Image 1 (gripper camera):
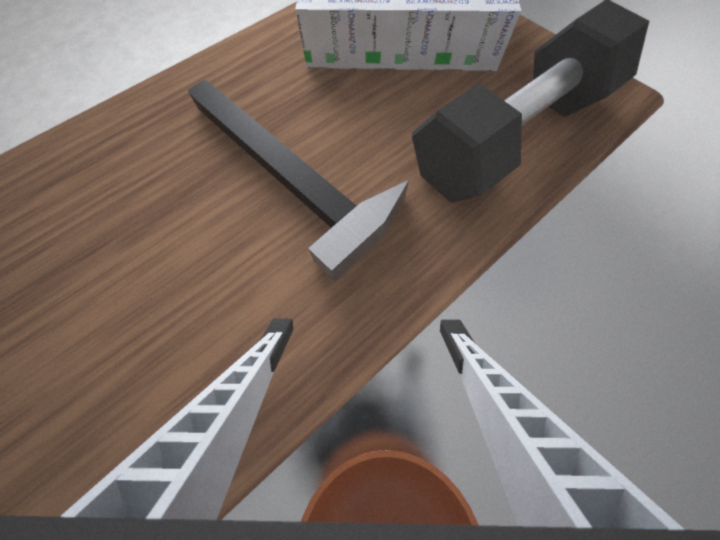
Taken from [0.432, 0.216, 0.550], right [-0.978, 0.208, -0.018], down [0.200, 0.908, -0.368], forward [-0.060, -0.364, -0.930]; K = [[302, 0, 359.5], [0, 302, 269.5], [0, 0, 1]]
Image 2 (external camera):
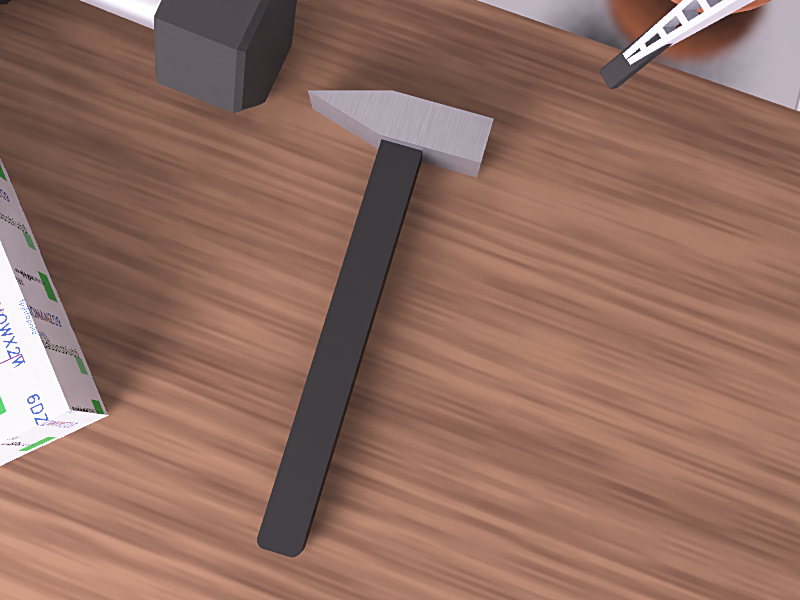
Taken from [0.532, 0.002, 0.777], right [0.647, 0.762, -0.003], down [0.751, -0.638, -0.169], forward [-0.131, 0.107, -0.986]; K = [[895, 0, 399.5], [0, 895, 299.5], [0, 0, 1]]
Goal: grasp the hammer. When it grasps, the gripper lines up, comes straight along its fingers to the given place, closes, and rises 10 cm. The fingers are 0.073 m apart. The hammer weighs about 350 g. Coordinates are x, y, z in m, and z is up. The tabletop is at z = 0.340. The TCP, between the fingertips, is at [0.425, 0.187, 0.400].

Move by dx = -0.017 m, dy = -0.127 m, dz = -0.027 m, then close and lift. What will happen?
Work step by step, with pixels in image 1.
Open fingertips: [302, 159] and [401, 158]
Their height above the table: 0.033 m
Way in: clear.
Between the pads: nothing. They close 0.016 m to the side of it.
Answer: The fingers miss it, and close on air.
